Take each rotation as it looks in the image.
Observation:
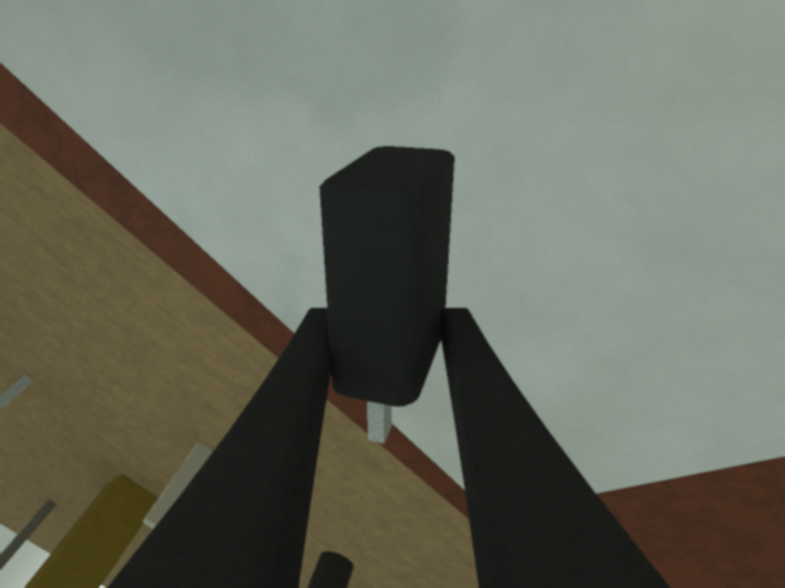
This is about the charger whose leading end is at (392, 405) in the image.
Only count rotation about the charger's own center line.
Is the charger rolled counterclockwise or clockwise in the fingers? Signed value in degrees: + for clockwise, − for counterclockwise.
17
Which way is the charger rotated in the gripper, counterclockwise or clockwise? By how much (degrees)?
clockwise, 17 degrees
